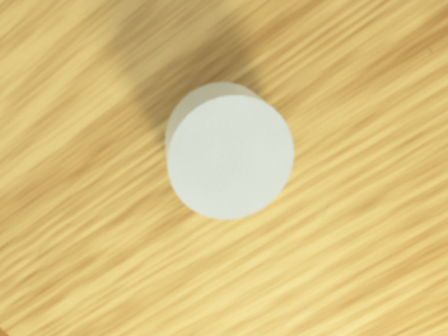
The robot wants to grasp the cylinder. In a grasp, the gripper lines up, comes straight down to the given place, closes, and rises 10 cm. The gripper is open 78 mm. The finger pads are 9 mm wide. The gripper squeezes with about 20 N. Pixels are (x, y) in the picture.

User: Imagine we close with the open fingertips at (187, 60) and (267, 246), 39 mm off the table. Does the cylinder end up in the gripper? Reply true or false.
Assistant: false
